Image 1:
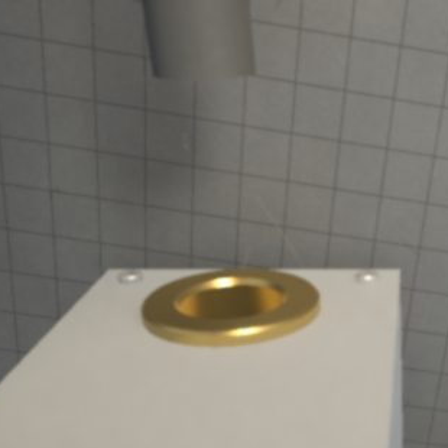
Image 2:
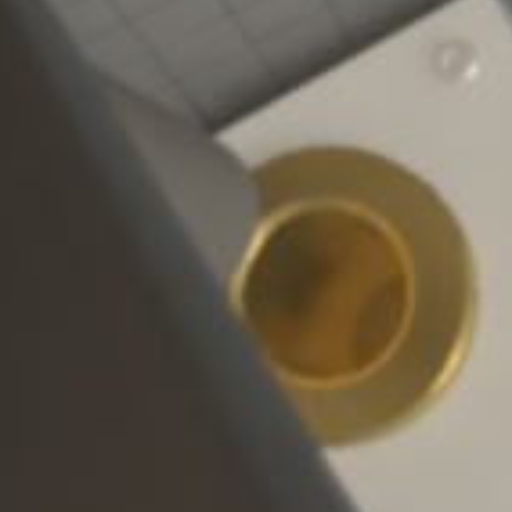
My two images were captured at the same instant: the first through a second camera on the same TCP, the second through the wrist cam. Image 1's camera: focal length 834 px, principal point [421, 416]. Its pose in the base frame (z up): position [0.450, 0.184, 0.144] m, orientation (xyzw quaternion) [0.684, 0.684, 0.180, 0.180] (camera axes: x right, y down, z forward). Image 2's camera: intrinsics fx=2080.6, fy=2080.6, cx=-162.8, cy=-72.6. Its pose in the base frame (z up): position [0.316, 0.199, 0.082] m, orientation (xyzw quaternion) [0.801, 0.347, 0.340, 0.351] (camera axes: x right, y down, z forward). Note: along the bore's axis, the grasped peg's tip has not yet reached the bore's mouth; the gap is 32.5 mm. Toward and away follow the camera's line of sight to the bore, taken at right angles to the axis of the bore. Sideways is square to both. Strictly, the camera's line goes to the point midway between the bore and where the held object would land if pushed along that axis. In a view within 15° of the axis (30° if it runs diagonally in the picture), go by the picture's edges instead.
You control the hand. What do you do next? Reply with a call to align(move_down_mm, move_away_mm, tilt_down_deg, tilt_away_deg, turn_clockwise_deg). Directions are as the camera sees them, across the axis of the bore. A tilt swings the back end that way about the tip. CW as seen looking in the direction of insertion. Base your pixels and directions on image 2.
align(0.0, 0.1, 0, 0, 0)
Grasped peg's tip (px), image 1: [204, 73]
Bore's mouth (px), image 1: [231, 297]
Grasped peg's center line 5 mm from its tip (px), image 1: [200, 33]
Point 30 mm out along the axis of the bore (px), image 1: [207, 92]
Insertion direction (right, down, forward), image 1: [0.00, 0.87, 0.49]
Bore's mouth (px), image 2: [320, 291]
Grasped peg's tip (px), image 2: [176, 217]
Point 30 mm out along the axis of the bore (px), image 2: [188, 223]
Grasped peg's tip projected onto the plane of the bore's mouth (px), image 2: [320, 291]
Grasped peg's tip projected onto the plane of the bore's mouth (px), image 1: [231, 297]

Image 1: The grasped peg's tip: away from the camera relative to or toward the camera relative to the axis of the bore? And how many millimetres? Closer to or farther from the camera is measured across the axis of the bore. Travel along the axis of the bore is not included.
Toward, 0.1 mm
